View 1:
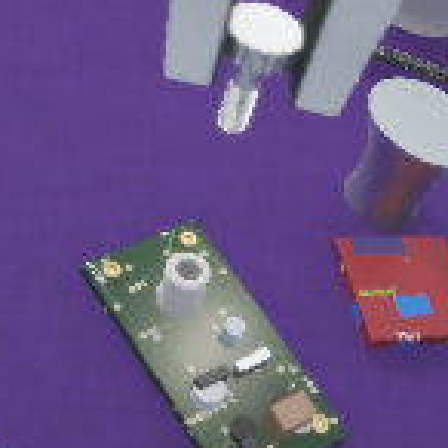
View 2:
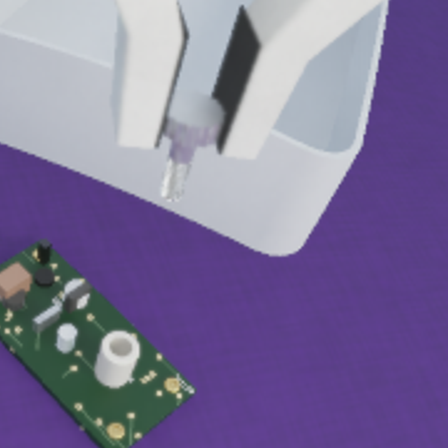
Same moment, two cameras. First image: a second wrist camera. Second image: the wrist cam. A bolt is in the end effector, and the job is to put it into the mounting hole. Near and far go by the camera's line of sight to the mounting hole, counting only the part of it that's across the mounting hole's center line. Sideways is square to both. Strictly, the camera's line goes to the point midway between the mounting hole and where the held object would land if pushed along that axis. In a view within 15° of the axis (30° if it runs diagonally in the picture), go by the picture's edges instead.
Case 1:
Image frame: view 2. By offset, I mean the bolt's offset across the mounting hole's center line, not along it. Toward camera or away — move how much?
6 mm toward the camera.
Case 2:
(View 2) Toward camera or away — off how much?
6 mm away from the camera.
